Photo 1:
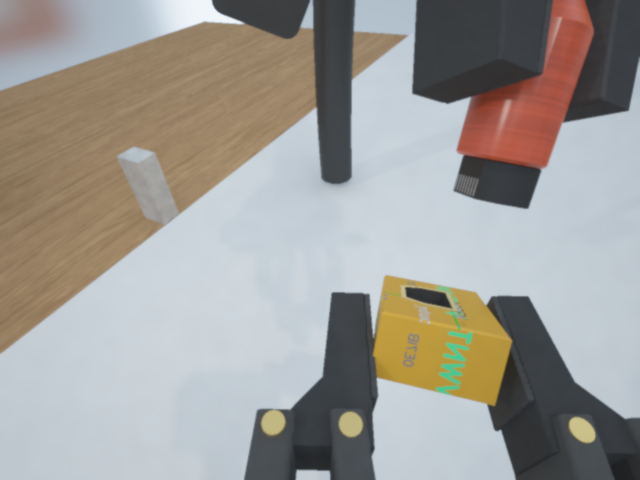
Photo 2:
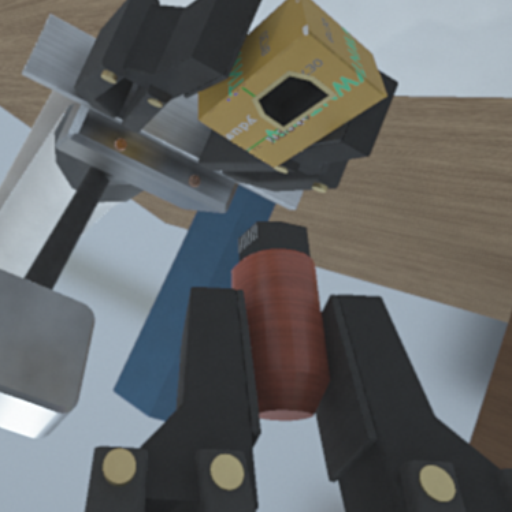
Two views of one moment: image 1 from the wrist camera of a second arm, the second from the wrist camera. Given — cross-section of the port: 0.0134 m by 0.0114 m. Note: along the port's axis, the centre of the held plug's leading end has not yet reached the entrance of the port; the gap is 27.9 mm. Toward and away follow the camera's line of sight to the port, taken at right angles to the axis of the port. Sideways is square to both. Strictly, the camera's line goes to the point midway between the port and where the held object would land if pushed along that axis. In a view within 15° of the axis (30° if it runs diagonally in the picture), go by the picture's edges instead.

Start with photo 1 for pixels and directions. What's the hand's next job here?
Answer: Tilt the held plug's back end 4° left and 4° away from the camera, pivoting on its leading end. Turn it 19° clockwise, as seen from its back end. Shift the held plug 8.2 mm left and 13.3 mm away from the camera. Then guide it straight in.
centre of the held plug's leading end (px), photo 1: (485, 199)
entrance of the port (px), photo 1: (426, 296)
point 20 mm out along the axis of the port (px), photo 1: (442, 222)
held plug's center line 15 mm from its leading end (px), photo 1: (508, 126)
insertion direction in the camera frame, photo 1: [-0.15, 0.97, 0.19]
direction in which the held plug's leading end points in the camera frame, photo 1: [-0.18, 0.94, 0.27]
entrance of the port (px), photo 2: (289, 100)
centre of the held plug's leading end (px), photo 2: (269, 234)
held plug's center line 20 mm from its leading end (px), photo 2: (276, 320)
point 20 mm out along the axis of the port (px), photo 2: (300, 164)
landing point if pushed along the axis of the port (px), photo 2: (259, 143)
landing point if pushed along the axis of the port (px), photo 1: (457, 320)

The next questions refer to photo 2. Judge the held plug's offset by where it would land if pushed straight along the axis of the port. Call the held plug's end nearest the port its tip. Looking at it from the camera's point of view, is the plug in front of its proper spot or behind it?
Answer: behind

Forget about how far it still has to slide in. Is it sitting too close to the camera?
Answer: No

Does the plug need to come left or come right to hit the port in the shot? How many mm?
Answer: Right, 8.6 mm

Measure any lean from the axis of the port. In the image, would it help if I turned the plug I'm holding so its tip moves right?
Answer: No

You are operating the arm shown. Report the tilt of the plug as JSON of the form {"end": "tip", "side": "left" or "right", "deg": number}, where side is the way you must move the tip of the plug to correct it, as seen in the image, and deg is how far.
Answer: {"end": "tip", "side": "left", "deg": 2}

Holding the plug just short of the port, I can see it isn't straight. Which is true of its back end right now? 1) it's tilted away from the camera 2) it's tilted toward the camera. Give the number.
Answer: 1
